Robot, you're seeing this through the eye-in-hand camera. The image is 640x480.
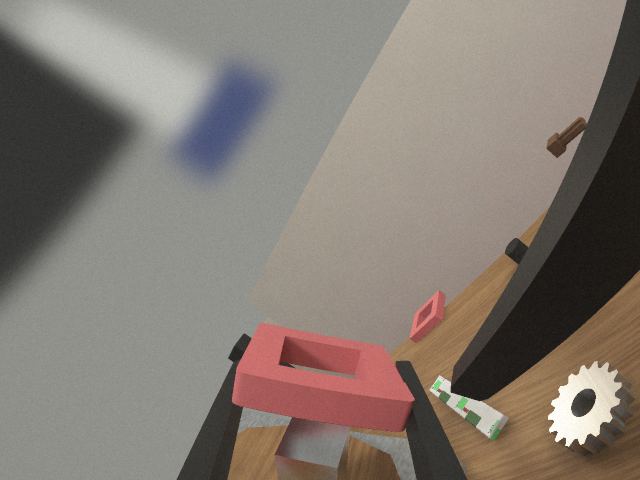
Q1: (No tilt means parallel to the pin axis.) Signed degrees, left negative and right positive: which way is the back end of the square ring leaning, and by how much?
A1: +12°
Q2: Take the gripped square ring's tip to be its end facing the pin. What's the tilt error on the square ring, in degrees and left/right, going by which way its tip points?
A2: 12° left
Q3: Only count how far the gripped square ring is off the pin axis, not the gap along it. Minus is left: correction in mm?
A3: -1.7 mm
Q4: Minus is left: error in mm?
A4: 1.7 mm
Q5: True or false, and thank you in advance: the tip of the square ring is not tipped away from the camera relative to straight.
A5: True
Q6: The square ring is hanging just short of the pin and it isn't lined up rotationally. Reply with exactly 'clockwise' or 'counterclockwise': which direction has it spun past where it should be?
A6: counterclockwise
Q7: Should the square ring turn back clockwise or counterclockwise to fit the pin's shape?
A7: clockwise
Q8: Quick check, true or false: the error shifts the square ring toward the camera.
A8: False
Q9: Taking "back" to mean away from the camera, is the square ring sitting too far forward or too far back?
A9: too far back
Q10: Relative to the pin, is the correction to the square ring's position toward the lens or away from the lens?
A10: Toward the lens
